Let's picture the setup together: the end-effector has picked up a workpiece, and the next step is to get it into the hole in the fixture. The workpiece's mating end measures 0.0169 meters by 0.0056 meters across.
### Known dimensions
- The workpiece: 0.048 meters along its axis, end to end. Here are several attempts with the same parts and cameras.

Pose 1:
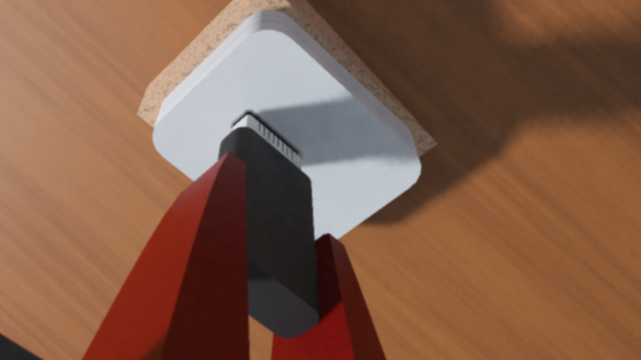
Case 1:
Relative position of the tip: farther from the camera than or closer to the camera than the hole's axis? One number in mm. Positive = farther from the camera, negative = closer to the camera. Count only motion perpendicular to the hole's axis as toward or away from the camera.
0.0
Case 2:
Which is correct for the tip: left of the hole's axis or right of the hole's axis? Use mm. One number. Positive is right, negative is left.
0.0
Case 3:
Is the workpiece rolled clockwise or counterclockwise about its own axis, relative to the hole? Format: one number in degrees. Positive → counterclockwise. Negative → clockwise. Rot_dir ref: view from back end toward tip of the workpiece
0
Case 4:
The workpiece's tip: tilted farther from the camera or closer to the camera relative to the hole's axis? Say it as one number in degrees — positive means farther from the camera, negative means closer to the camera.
0
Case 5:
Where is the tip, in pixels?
[267, 143]
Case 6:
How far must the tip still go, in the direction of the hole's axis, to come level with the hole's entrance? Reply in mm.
1.0 mm

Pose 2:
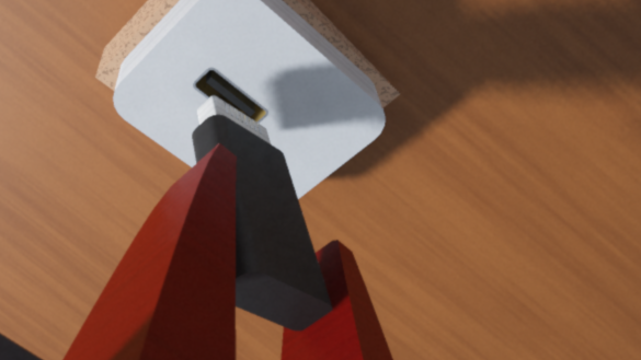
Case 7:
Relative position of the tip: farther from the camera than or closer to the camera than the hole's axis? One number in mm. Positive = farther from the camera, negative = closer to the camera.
2.7
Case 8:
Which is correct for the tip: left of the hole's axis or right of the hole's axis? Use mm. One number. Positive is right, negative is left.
0.2
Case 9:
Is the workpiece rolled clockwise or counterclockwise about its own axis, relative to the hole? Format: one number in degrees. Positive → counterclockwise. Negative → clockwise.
0
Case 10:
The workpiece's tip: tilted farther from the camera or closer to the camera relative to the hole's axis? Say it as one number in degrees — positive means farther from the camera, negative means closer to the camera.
-7
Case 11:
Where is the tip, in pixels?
[232, 119]
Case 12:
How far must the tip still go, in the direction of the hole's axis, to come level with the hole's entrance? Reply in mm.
4.3 mm

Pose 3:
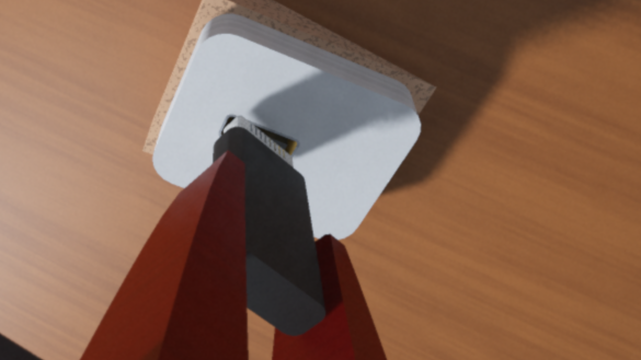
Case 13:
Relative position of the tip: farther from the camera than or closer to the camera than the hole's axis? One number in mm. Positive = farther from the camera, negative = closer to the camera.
0.1
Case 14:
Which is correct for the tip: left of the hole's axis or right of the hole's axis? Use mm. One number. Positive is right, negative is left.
0.0
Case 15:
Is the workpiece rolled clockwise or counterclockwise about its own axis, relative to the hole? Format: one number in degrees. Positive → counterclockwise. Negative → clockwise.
-20
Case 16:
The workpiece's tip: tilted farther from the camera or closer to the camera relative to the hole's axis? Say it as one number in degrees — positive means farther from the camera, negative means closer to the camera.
1
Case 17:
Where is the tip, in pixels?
[258, 143]
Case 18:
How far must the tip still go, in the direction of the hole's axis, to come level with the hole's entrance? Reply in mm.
2.0 mm

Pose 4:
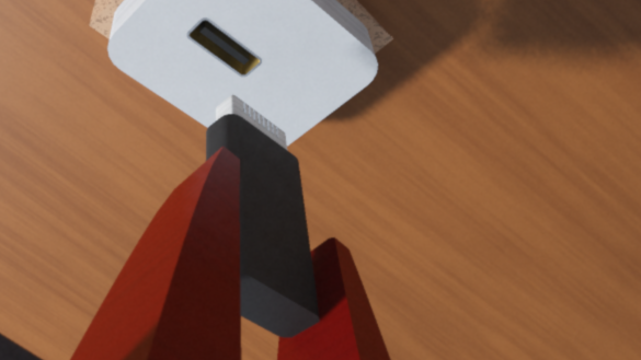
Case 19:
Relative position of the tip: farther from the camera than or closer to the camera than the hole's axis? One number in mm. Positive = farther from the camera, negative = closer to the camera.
10.7
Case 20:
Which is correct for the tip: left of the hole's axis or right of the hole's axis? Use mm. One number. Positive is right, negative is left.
5.2
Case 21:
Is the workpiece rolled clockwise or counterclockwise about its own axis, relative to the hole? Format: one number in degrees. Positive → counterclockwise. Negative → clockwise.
-2
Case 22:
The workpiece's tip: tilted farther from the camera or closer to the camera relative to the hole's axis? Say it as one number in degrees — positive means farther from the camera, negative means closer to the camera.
0
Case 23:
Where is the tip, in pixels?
[251, 120]
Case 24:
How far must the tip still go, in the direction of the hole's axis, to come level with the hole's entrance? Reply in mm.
12.9 mm

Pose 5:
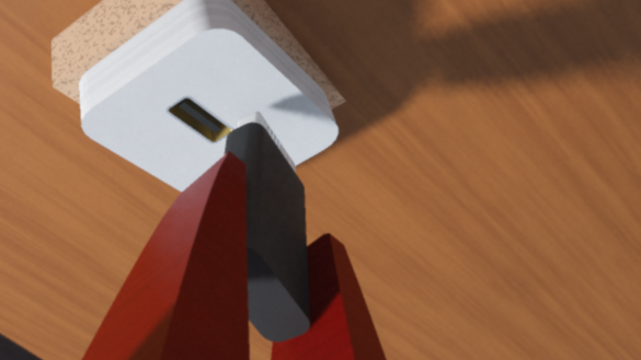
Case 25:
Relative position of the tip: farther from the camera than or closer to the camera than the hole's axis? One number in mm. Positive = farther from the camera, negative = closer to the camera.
5.9
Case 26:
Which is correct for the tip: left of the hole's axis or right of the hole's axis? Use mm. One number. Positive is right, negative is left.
13.3
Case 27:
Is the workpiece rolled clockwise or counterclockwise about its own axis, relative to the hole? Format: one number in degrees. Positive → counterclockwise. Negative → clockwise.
-5
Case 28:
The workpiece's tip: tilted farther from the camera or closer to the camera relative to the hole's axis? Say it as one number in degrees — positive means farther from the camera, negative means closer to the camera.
22
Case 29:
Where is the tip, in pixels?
[267, 143]
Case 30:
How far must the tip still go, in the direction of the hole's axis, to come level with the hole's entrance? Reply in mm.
6.2 mm

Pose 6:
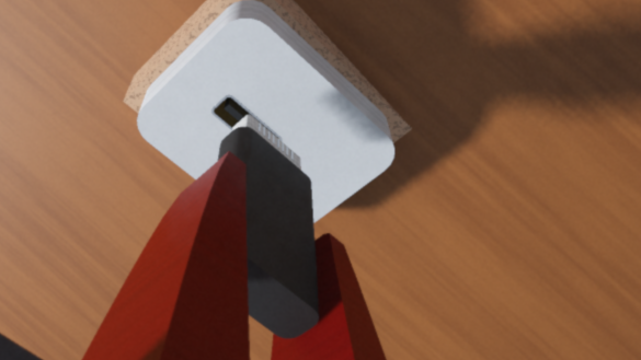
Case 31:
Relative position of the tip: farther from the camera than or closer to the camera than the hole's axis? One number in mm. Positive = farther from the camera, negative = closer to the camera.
-0.5
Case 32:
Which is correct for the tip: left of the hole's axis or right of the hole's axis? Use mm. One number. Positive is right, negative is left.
4.9
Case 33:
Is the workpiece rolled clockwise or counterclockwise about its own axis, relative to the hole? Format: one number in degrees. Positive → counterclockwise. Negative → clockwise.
0
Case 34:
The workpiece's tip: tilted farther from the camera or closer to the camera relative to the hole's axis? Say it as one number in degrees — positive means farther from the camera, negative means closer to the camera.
0
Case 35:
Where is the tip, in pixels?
[267, 143]
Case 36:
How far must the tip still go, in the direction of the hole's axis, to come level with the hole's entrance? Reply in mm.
8.0 mm

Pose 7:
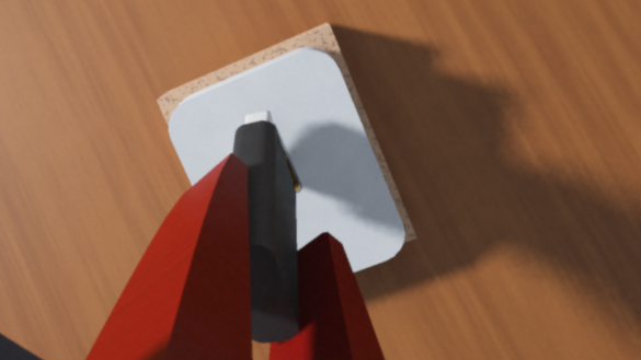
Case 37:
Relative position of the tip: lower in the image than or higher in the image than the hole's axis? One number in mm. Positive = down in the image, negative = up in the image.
-4.8
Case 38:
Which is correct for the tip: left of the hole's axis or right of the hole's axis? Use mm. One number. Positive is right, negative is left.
-1.8
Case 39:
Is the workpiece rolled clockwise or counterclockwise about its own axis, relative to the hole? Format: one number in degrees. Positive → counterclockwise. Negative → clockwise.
-9
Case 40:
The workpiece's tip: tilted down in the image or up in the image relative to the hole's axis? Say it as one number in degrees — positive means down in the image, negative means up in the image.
-20
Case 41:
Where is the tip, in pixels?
[267, 143]
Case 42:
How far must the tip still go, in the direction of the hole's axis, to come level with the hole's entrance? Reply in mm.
Hard to tell from nearly end-on: about 0 to 9 mm. A look from the side would settle it.

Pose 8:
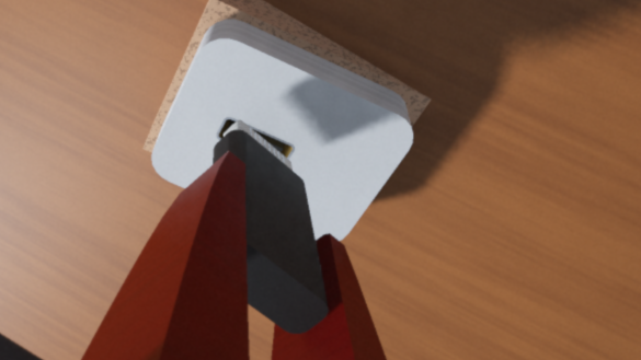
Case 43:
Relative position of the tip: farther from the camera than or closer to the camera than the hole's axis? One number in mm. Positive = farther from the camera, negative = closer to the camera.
-1.5
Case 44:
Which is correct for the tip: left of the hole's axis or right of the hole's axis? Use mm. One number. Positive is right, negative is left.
0.8
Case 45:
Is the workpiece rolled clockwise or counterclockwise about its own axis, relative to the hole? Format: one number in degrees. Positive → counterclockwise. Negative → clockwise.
-19
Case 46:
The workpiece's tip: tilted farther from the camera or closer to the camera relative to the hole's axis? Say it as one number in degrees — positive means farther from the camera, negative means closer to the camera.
4
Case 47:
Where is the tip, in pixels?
[257, 148]
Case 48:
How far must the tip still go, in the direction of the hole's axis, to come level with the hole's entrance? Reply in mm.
5.1 mm
